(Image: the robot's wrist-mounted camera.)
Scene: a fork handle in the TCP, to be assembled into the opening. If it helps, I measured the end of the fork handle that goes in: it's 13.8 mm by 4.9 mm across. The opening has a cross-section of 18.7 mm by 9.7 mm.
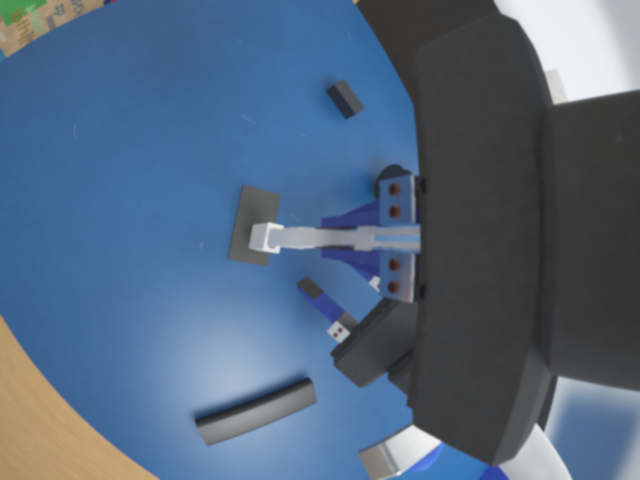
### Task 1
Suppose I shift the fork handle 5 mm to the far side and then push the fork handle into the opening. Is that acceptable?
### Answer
Yes. It's already straight, so go ahead.
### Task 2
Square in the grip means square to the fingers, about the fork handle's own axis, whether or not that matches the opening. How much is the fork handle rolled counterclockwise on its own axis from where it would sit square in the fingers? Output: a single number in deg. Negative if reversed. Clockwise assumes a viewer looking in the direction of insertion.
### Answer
-11.0
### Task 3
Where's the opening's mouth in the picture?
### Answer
[273, 238]
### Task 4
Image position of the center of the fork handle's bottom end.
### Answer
[269, 237]
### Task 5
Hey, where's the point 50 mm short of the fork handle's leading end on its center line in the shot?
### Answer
[297, 237]
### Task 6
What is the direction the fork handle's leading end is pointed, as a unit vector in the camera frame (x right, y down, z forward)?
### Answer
[-0.50, 0.00, 0.86]
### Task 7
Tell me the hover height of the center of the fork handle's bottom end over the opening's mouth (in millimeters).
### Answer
5 mm
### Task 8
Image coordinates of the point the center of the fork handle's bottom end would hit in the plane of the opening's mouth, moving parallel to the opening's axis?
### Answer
[267, 237]
